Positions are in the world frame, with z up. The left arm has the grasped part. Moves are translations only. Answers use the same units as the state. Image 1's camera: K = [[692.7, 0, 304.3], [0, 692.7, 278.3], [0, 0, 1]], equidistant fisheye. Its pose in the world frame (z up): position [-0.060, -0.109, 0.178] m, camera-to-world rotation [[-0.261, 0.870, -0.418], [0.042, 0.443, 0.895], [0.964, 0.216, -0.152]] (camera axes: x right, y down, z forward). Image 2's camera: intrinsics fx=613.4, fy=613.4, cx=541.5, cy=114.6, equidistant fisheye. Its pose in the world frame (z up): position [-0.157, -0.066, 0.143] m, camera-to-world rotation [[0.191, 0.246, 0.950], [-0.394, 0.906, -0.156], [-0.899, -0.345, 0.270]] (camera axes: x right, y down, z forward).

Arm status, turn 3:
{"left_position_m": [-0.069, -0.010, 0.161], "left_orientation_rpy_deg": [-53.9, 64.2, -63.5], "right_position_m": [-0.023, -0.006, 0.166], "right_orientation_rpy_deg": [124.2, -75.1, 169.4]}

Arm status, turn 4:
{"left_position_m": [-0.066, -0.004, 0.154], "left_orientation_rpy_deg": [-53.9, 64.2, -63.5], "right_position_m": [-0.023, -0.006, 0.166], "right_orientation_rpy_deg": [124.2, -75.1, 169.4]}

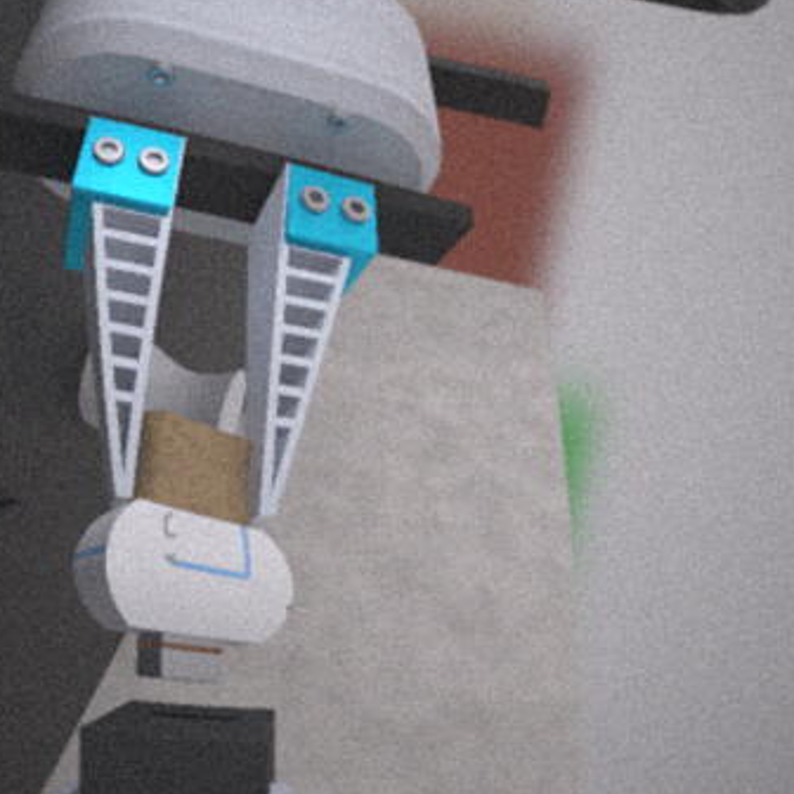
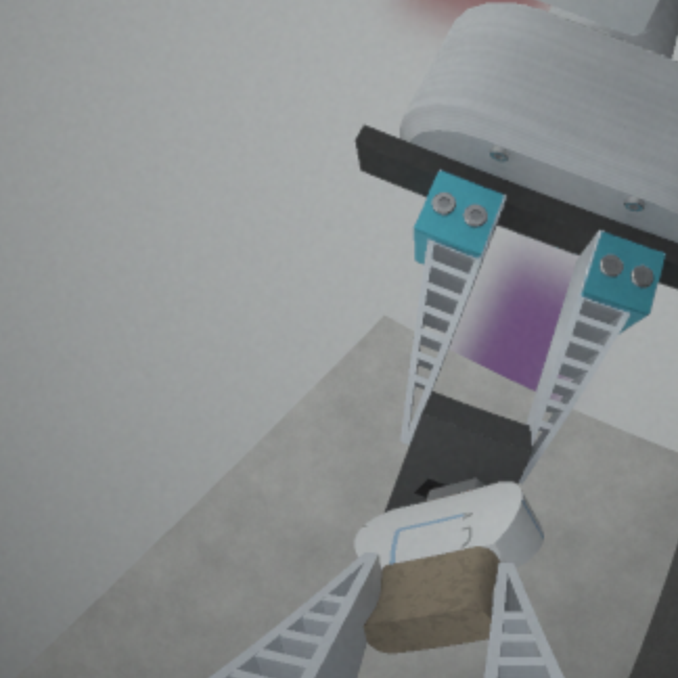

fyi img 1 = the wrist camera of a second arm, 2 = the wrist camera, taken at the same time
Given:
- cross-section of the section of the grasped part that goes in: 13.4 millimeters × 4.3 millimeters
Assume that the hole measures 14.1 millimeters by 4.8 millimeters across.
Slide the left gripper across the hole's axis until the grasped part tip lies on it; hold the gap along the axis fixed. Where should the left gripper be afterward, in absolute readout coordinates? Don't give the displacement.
[-0.066, 0.001, 0.155]
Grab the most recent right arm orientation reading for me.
[124.2, -75.1, 169.4]
